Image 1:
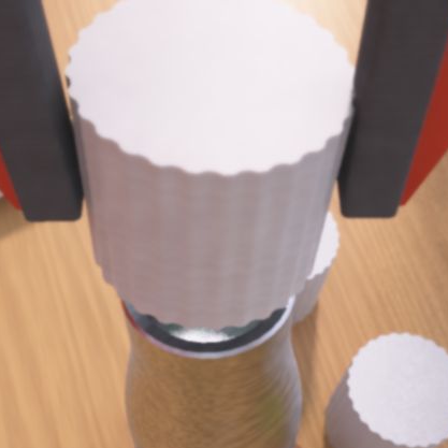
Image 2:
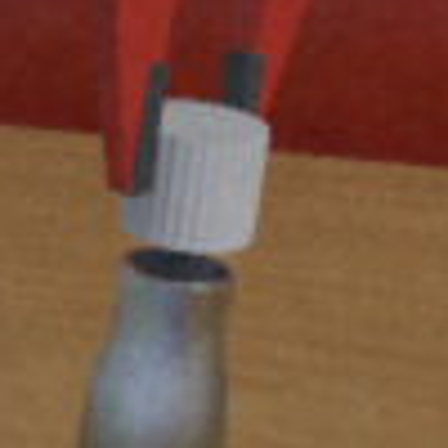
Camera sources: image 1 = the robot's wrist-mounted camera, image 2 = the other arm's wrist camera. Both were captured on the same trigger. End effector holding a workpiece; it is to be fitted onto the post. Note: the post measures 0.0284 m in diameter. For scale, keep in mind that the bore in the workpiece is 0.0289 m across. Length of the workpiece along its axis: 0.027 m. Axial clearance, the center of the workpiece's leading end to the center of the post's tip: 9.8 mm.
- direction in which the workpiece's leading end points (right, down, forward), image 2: [-0.12, 0.94, 0.33]
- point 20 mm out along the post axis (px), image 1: (203, 187)
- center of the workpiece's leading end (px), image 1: (205, 238)
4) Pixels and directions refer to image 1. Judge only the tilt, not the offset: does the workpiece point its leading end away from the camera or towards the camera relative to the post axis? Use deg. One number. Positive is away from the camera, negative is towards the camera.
-1.5
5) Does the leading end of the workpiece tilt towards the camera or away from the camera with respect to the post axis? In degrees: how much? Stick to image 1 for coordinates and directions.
towards, 1.5°
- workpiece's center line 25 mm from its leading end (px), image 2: (199, 129)
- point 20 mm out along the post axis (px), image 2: (191, 187)
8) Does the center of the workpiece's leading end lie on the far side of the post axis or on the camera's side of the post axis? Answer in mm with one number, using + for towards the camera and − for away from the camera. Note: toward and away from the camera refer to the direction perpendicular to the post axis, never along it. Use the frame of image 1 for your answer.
0.0
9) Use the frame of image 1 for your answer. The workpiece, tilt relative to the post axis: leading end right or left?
left
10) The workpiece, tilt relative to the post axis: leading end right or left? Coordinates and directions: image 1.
left
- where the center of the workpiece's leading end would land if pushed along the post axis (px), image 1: (207, 280)
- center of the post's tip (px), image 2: (179, 264)
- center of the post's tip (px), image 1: (207, 280)
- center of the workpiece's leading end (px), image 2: (185, 227)
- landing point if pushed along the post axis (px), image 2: (179, 264)
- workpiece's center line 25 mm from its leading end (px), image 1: (212, 87)
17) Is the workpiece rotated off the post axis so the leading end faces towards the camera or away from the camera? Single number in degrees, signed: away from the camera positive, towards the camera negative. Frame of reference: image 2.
4.2
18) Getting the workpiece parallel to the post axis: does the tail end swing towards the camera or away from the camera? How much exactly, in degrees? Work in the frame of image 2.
away, 4.2°
